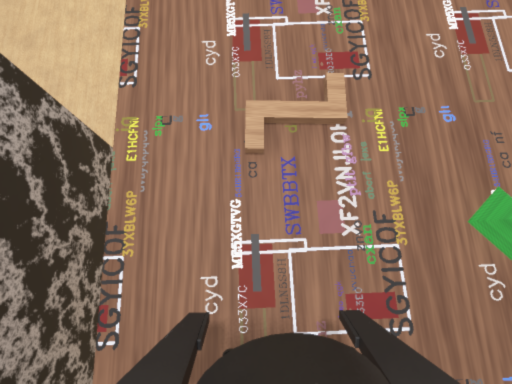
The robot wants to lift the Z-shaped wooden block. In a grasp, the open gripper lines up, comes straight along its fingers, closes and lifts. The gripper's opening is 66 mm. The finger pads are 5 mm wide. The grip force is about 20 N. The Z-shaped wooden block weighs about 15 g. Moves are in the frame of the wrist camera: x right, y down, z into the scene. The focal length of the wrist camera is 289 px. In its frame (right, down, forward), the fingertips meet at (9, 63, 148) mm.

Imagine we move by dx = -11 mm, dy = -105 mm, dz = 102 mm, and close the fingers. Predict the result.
It's held firmly, and lifts cleanly.

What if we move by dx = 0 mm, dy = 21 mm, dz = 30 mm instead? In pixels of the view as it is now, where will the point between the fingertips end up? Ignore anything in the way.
(271, 328)

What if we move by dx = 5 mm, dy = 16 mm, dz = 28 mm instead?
(279, 321)

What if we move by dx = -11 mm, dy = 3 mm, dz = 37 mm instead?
(253, 296)

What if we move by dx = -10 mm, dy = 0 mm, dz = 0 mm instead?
(254, 315)

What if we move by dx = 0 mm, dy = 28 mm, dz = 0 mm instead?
(274, 370)

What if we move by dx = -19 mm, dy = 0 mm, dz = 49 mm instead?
(242, 284)

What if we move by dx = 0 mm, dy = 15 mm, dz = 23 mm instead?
(271, 324)
